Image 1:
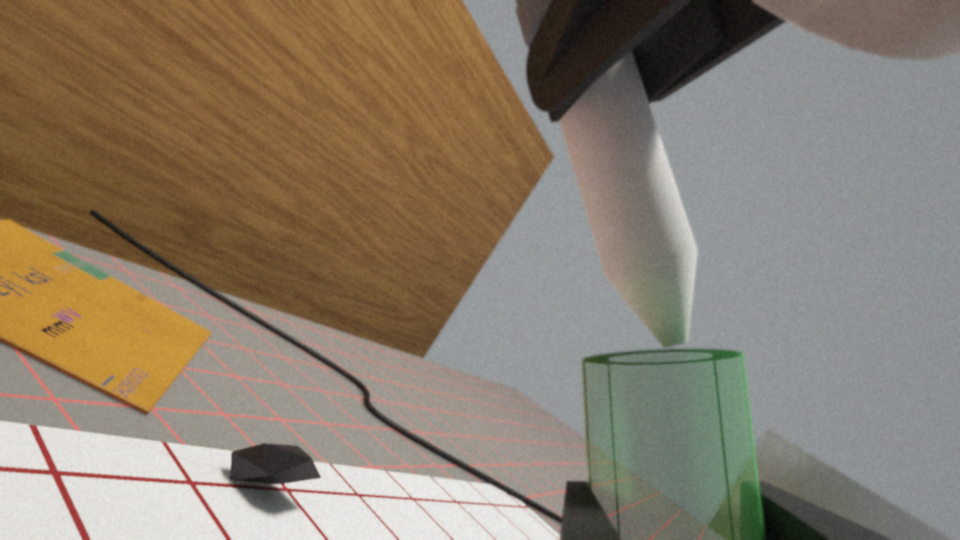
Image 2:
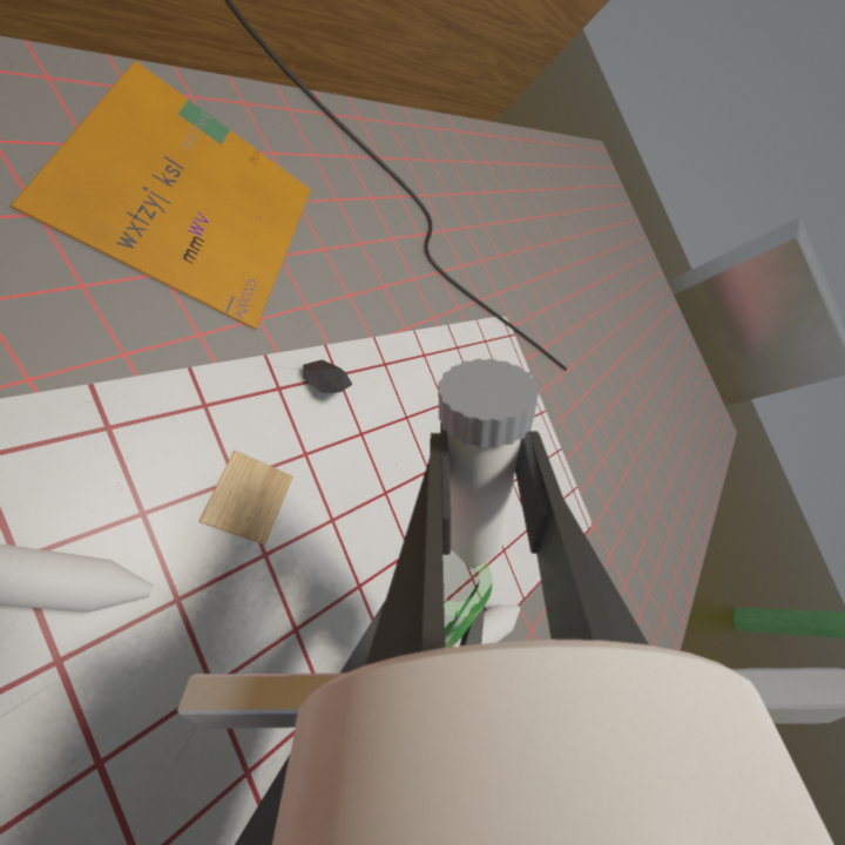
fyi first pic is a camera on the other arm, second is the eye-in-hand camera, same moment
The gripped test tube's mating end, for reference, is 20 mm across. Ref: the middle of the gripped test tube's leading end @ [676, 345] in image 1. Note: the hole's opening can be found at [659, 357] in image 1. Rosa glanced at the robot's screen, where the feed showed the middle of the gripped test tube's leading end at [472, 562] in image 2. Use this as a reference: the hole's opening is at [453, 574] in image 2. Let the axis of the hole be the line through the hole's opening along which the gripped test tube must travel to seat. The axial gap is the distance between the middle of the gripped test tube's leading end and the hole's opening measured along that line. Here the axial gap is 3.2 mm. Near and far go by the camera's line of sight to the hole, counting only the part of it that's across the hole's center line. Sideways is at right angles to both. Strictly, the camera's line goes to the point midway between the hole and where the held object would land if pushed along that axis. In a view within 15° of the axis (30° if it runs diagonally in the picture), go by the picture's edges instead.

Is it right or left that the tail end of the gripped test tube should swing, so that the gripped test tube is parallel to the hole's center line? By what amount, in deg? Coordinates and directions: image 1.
right, 12.0°
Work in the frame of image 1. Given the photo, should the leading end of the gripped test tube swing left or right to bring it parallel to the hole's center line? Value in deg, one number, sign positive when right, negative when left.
-12.0
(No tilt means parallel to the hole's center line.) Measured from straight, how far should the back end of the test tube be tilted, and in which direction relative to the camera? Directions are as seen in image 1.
6.7°, away from the camera
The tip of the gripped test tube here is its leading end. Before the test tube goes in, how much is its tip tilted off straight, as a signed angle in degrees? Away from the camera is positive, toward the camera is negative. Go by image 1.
+6.7°
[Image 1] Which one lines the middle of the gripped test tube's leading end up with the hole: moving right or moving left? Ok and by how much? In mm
left, 3.4 mm
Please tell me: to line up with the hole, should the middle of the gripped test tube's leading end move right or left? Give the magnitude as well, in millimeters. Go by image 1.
left, 3.4 mm
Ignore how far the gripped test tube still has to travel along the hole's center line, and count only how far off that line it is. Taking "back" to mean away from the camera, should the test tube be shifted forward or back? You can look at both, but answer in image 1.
forward
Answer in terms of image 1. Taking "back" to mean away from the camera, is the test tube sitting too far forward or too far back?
too far back
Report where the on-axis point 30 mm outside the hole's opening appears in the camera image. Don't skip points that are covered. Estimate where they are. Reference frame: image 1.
[647, 215]
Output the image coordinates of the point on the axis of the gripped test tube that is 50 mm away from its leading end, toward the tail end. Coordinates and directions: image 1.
[608, 129]
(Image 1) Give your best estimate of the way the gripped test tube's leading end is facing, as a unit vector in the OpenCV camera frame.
[0.24, 0.95, -0.19]
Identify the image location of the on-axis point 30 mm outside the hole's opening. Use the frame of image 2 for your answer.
[476, 533]
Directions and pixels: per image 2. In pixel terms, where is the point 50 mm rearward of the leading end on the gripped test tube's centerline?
[480, 479]
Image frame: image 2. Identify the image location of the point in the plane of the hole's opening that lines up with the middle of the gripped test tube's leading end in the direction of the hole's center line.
[470, 566]
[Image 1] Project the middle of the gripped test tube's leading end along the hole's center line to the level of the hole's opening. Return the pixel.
[677, 360]
